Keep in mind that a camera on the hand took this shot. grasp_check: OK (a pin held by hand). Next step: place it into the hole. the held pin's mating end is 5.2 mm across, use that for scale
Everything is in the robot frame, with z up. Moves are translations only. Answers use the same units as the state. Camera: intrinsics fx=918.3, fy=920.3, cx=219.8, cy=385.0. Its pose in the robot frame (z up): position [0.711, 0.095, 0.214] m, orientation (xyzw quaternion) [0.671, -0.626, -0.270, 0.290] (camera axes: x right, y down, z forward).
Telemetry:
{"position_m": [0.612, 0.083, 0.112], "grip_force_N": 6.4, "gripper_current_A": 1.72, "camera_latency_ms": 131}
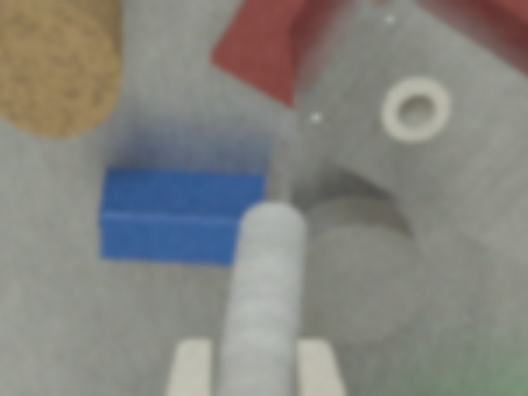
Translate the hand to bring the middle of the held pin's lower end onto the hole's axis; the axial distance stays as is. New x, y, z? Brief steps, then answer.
Now at [0.612, 0.083, 0.112]
Move by [0.005, -0.027, 0.000]
x: 0.612 + 0.005 = 0.617
y: 0.083 - 0.027 = 0.056
z: 0.112 + 0.000 = 0.112
Answer: [0.617, 0.056, 0.112]
